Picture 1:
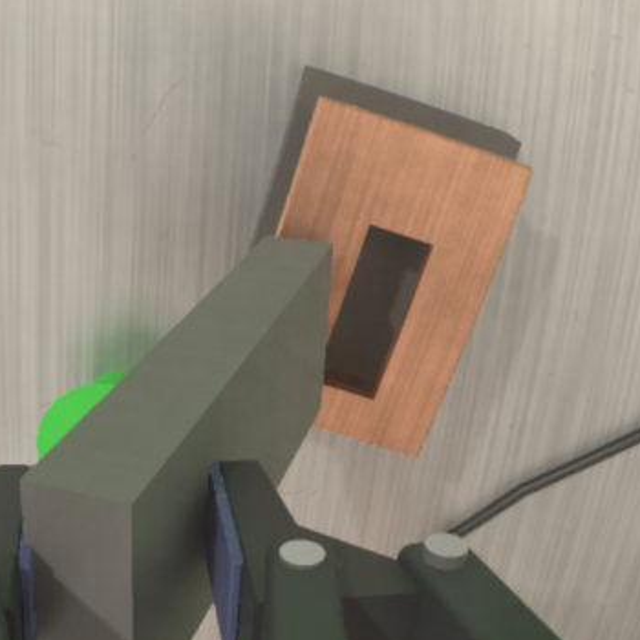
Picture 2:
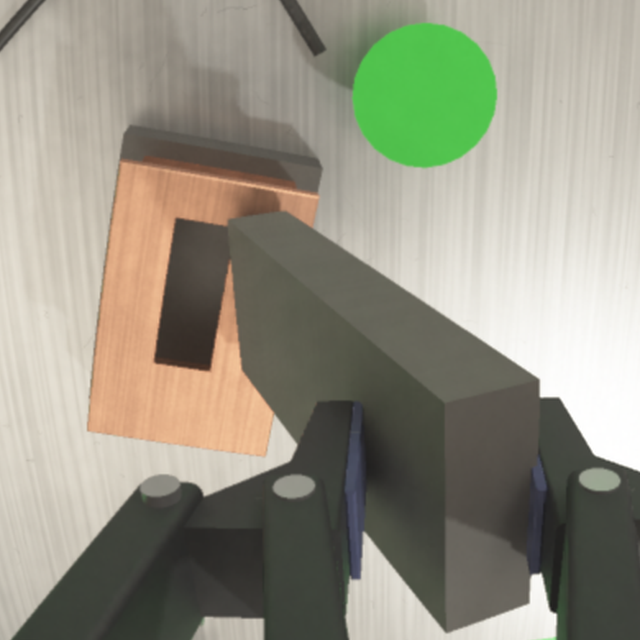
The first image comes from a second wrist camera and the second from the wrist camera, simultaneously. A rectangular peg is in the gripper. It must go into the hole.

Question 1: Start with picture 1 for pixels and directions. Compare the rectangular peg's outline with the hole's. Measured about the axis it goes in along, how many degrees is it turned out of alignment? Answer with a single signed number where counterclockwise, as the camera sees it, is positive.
+15 degrees

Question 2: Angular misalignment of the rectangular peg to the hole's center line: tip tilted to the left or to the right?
Right

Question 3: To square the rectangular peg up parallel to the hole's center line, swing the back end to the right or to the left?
Right

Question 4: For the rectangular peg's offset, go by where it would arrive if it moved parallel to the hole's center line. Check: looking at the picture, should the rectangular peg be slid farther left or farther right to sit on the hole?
Farther right

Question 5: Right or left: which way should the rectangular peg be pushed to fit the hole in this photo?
It should be pushed to the right.
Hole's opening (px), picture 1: (372, 314)
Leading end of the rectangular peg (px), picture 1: (294, 323)
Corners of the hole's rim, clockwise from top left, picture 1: (369, 223), (433, 244), (374, 400), (313, 381)
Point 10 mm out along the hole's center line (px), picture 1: (377, 334)
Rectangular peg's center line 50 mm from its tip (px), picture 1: (207, 446)
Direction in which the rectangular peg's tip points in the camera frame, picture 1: [0.42, -0.39, 0.82]
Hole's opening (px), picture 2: (192, 297)
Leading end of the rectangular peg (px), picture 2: (262, 291)
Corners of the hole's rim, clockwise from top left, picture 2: (175, 217), (236, 227), (210, 372), (153, 363)
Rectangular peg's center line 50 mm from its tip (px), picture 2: (355, 383)
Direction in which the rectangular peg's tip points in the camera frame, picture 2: [-0.44, -0.31, 0.84]
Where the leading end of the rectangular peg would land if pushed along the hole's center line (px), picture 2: (262, 285)
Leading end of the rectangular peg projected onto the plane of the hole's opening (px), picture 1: (294, 316)

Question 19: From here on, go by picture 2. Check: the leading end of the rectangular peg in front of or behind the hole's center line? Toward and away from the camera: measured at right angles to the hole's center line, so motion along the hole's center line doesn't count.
In front

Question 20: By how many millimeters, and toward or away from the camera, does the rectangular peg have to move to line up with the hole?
2.8 mm away from the camera.
